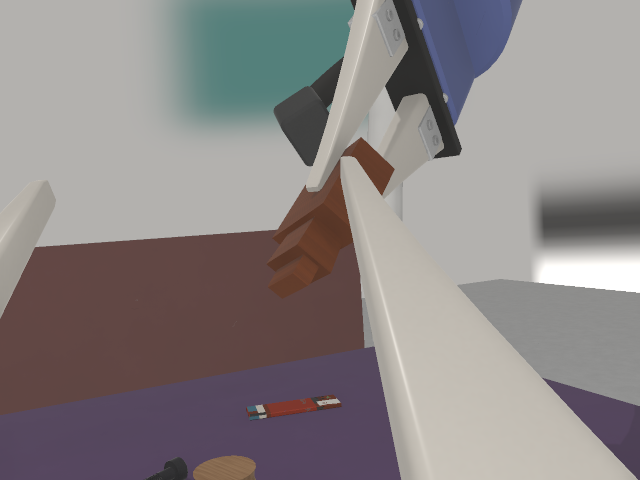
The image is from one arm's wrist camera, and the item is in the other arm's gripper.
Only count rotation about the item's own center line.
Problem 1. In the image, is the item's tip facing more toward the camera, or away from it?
Toward

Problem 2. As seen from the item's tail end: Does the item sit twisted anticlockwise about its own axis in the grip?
No
